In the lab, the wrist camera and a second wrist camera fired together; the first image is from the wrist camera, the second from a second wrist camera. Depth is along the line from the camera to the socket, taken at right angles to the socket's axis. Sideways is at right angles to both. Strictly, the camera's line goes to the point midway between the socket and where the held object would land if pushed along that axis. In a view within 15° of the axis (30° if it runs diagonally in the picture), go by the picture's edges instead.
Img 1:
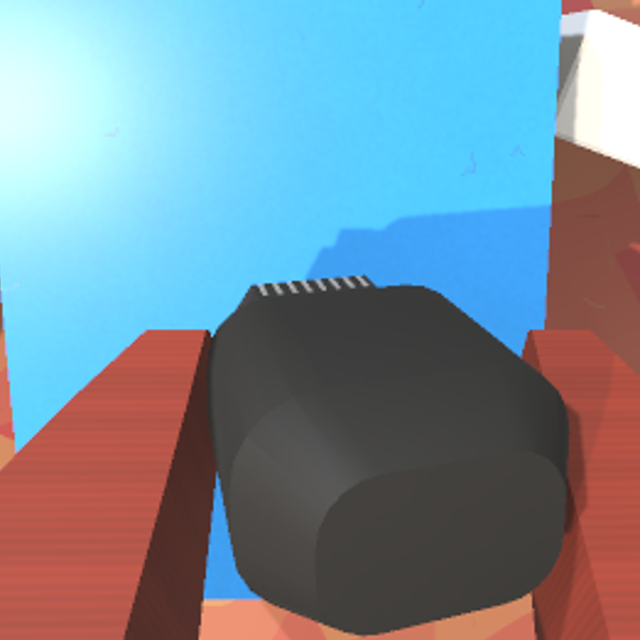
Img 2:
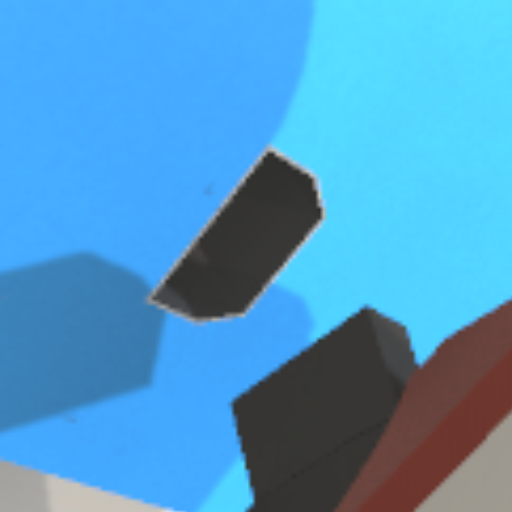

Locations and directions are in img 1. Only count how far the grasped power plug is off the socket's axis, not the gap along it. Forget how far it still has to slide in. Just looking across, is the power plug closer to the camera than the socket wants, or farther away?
closer
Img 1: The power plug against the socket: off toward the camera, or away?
toward the camera
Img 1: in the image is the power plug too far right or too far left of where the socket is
too far right
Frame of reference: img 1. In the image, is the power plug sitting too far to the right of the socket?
Yes
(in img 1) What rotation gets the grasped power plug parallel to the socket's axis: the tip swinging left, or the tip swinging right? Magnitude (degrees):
right, 16°
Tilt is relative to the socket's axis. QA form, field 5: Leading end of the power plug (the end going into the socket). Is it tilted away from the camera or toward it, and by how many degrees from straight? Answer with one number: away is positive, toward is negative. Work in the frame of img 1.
5°
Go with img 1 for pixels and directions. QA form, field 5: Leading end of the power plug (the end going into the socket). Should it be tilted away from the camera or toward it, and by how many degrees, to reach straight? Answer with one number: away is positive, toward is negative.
-5°
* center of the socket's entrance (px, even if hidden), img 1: (290, 356)
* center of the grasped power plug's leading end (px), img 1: (309, 322)
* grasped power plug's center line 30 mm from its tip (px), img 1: (404, 474)
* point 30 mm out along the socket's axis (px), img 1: (251, 507)
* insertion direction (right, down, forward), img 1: [-0.02, -0.19, 0.98]
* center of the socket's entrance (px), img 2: (246, 246)
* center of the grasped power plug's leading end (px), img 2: (328, 369)
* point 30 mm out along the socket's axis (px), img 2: (396, 469)
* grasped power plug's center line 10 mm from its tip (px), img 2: (354, 460)
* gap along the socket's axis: 10.2 mm
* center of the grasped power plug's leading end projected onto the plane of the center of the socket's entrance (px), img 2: (283, 302)
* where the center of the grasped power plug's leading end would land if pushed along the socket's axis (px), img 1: (316, 291)
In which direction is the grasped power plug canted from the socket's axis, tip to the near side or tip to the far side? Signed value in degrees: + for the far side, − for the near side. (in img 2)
-7
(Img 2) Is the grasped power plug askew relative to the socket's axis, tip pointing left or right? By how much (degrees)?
right, 15°
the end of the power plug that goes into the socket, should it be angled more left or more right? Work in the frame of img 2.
left
